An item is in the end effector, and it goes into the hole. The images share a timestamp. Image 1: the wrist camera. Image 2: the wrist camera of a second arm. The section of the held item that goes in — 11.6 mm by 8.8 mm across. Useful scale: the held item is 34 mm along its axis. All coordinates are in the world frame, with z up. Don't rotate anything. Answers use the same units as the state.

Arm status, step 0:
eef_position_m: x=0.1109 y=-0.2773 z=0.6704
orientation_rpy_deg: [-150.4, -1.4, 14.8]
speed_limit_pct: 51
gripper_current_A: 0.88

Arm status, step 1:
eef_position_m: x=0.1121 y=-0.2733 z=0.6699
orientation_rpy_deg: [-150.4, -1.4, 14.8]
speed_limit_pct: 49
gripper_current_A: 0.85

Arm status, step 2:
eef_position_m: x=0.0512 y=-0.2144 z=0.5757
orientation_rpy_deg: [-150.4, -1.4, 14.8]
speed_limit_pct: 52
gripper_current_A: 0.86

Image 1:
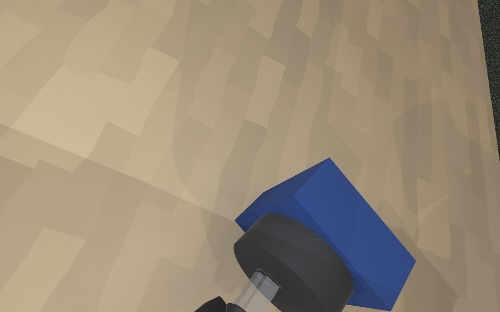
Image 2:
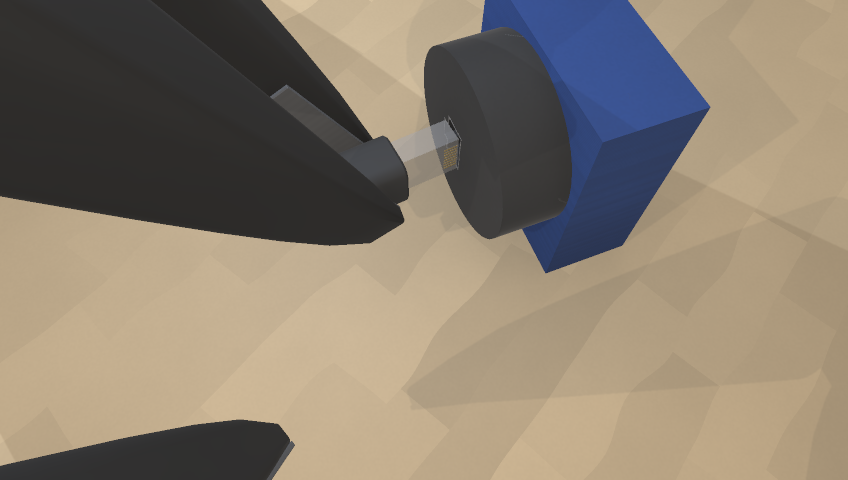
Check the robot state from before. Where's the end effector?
x=0.0512 y=-0.2144 z=0.5757
